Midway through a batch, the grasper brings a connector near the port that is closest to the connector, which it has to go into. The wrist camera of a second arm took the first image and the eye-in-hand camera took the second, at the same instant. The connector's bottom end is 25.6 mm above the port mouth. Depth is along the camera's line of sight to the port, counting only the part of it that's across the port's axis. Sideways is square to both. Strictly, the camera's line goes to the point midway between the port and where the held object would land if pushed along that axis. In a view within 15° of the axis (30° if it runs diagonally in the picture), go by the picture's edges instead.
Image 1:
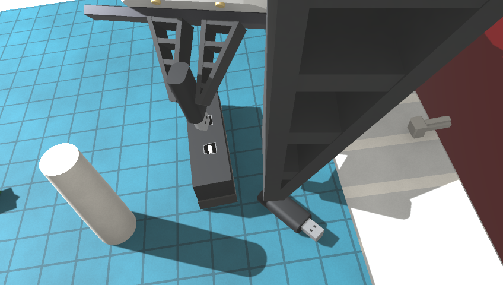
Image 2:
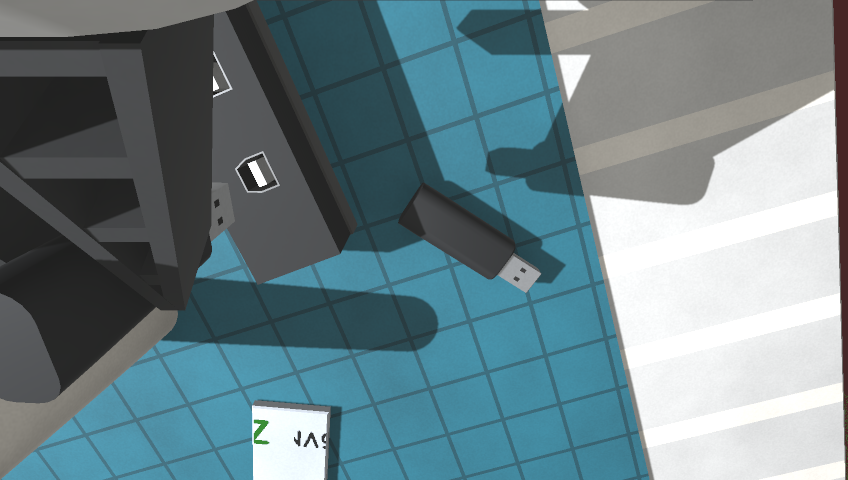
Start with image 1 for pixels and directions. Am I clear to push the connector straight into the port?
Not yet. Swing the connector's rear end 6.0 degrees right and 3.4 degrees farther from the camera, pivoting on its tip. Twist it 21.2 degrees counterclockwise, as seen from its rear end. Move the connector 1 mm farther from the camera. Then slide it straight in.
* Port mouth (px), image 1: (209, 148)
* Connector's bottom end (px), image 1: (202, 125)
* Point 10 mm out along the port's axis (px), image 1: (207, 139)
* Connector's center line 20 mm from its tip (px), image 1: (193, 105)
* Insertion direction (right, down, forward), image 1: [0.08, 0.60, 0.80]
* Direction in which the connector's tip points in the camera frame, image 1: [0.17, 0.52, 0.84]
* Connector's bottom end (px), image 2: (214, 201)
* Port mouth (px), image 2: (256, 174)
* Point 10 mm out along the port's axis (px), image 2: (241, 182)
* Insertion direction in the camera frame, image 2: [0.00, -0.32, 0.95]
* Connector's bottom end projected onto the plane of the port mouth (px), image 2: (258, 177)
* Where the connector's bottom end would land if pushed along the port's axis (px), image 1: (210, 149)
